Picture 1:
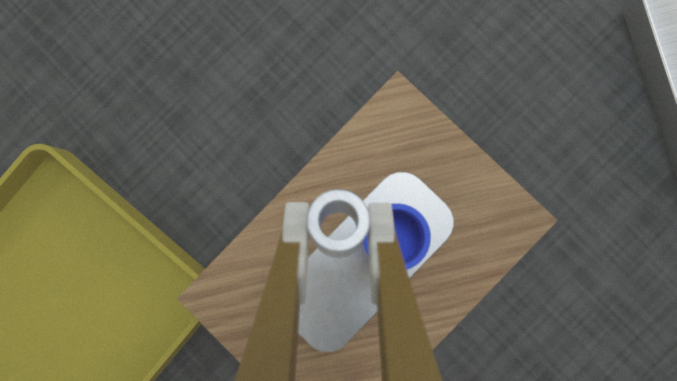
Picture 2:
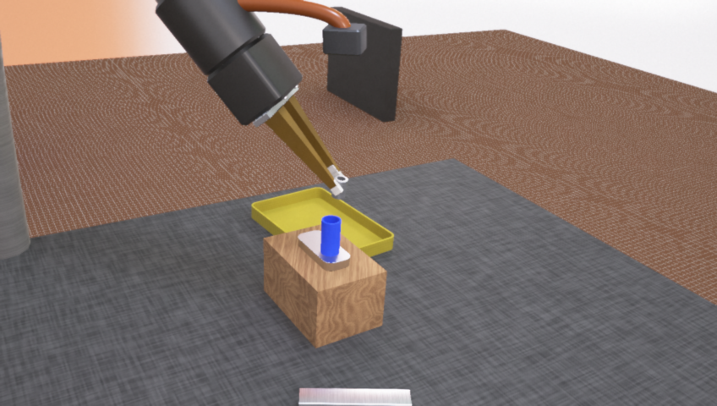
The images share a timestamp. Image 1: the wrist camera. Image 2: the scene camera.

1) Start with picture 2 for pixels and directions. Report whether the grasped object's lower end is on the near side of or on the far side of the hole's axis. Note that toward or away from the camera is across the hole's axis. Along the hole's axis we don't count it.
far side

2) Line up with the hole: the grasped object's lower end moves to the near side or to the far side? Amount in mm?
near side, 15.0 mm
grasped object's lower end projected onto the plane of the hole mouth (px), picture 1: (341, 229)
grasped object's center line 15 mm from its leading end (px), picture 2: (340, 183)
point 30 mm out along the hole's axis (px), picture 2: (332, 192)
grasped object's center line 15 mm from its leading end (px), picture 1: (338, 223)

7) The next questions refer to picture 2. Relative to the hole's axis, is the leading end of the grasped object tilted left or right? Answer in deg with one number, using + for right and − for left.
-6

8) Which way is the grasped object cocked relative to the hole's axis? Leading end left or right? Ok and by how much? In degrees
left, 6 deg
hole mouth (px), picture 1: (396, 237)
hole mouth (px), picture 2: (331, 219)
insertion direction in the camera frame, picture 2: [-0.06, 0.90, 0.43]
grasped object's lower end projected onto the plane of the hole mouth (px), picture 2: (337, 213)

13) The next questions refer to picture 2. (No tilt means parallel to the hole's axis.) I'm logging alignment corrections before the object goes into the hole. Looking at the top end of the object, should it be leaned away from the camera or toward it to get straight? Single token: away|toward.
away

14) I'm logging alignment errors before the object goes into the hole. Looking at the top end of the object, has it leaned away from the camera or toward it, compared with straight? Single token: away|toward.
toward
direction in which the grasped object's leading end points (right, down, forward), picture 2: [-0.17, 0.85, 0.49]

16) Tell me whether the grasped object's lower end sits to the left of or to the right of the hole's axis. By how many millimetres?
right, 5.8 mm

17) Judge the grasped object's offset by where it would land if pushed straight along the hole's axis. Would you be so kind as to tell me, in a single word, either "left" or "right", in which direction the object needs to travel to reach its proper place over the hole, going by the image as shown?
left
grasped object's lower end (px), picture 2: (338, 195)
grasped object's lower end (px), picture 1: (338, 230)
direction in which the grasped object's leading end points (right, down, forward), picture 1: [0.00, 0.18, 0.98]

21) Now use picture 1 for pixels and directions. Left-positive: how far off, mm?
16.0 mm

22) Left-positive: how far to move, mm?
-16.0 mm

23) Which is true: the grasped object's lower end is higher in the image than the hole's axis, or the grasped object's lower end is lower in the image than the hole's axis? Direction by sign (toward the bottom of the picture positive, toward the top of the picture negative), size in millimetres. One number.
-2.1

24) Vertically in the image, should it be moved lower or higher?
Lower
